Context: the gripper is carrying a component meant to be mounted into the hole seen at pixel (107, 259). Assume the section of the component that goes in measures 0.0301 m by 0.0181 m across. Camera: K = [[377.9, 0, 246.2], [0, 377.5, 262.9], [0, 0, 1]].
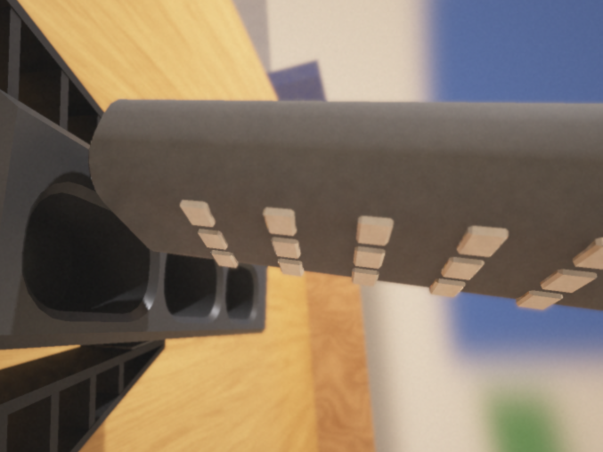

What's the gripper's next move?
Tilt the component's rear end 8.3 deg toward the top of the picture and 2.4 deg toward the viewer, pivoting on its tip. Turn it 15.7 deg anticlockwise, as seen from its rear end. Shift the component 13.3 mm toward the bottom of the picture and 4.0 mm toward the viewer. Then slide it straight in.

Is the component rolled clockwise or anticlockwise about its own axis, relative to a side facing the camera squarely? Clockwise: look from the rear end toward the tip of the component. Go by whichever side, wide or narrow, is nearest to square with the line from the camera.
clockwise
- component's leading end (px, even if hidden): (139, 183)
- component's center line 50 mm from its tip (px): (439, 207)
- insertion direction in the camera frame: [-0.94, 0.01, 0.33]
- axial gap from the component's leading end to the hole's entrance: 5.4 mm
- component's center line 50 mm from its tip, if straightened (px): (447, 154)
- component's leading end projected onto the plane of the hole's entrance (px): (114, 185)
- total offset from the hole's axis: 13.9 mm
